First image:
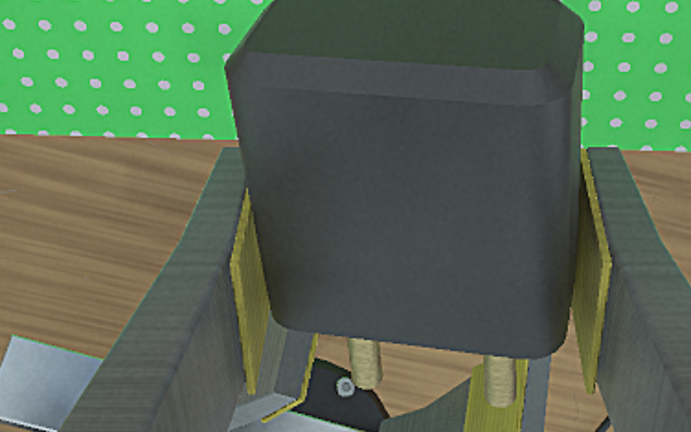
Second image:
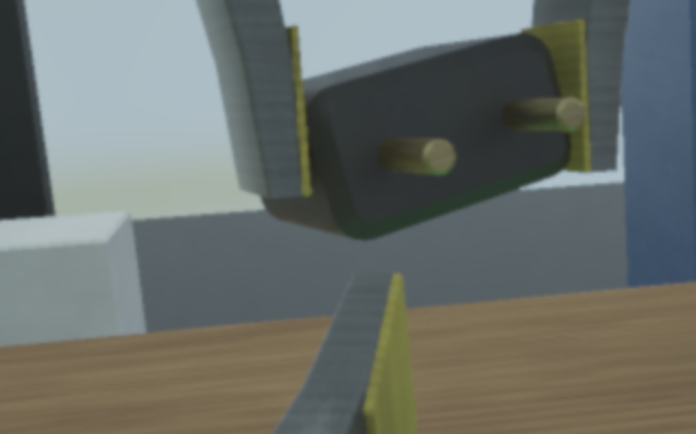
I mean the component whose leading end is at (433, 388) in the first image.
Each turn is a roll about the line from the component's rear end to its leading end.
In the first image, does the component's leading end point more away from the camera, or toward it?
Away
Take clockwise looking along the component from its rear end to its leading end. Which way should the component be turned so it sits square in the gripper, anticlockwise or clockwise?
Anticlockwise
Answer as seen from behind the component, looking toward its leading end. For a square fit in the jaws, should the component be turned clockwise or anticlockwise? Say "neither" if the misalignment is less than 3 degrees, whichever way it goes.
Anticlockwise
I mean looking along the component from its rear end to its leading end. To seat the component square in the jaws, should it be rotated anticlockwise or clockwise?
Anticlockwise
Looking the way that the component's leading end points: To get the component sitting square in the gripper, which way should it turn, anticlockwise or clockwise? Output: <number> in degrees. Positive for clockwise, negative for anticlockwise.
-13
